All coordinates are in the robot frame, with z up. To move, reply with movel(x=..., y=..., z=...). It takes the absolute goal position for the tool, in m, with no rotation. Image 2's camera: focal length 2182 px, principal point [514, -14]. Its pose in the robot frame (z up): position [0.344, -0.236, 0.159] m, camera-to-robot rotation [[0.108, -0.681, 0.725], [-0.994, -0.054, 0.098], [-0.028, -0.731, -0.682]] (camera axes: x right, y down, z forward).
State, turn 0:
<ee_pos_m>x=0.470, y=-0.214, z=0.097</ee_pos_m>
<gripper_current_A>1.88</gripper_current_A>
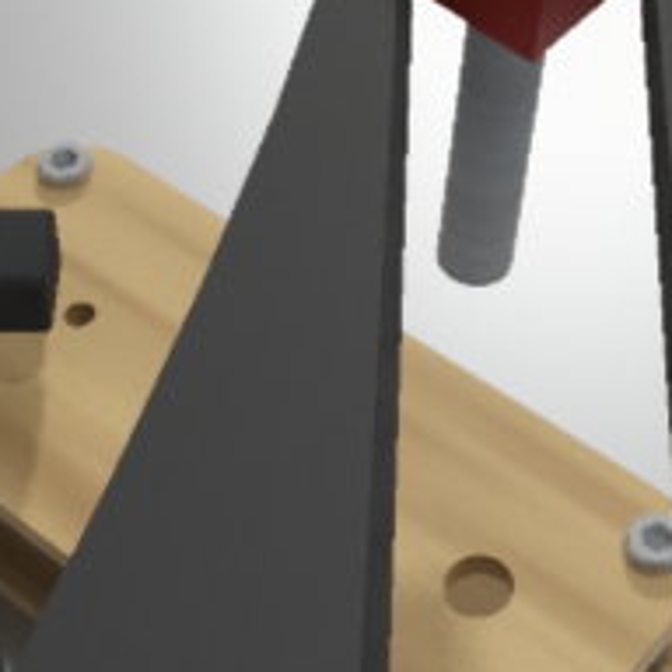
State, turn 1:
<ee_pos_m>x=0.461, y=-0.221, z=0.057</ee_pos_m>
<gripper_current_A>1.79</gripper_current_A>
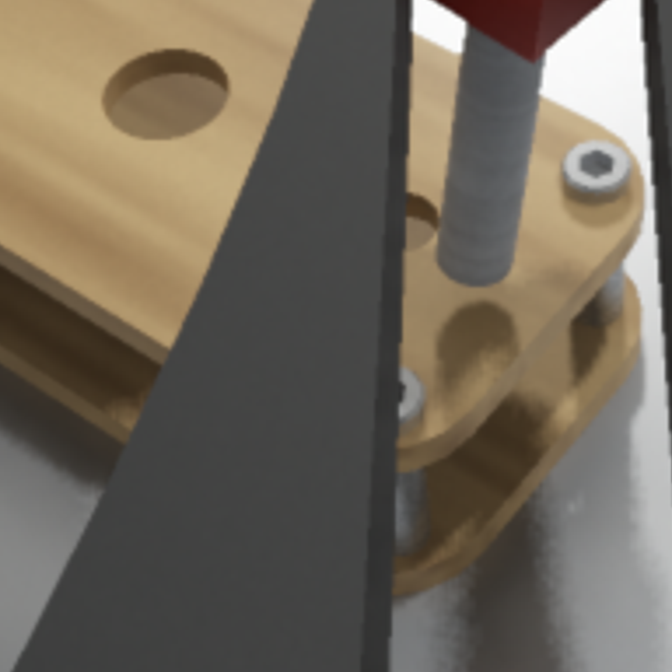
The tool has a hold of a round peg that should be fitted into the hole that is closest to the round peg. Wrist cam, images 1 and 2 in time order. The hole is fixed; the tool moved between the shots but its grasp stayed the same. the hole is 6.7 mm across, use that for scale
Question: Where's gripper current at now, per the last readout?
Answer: 1.79 A
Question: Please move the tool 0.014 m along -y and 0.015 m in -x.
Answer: movel(x=0.446, y=-0.235, z=0.057)
